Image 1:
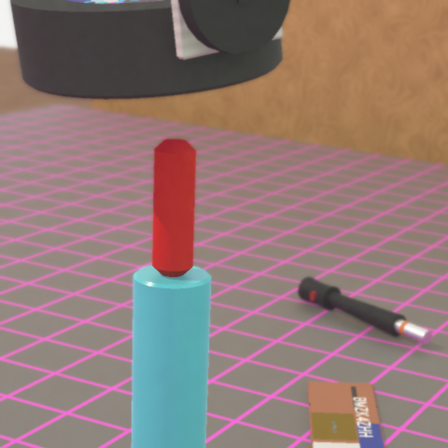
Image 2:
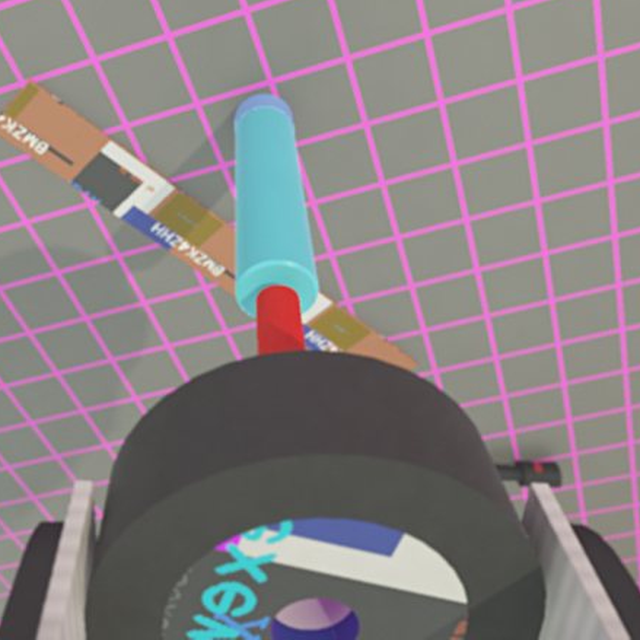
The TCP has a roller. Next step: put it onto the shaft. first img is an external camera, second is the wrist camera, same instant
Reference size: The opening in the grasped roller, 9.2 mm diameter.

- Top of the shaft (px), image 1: x=175, y=140
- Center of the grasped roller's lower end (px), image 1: x=155, y=69
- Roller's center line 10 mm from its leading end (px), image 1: x=148, y=14
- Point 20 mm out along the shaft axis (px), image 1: x=177, y=34
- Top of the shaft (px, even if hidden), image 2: x=287, y=425
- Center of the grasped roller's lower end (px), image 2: x=299, y=500
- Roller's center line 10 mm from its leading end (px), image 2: x=309, y=582
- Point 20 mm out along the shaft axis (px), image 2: x=299, y=576
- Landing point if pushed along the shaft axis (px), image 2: x=291, y=404
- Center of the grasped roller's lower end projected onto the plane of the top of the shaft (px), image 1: x=154, y=142
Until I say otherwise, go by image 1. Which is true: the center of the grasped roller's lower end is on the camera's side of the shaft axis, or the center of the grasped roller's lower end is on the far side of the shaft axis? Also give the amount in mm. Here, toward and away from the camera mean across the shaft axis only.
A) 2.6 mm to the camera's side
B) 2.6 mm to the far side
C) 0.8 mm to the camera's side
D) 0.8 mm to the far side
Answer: A
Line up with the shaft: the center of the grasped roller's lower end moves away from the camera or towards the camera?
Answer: Away
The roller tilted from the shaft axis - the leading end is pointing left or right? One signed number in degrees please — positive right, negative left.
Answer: 7
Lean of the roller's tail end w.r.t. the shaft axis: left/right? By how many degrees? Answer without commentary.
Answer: 7° left
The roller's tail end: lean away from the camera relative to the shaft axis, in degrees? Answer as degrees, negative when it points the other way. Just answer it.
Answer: -4
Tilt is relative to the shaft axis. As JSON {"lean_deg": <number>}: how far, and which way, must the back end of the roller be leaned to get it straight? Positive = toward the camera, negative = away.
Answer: {"lean_deg": -4}
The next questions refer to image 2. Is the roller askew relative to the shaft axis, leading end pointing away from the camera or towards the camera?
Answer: Away
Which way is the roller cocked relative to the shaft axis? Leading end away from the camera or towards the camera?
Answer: Away
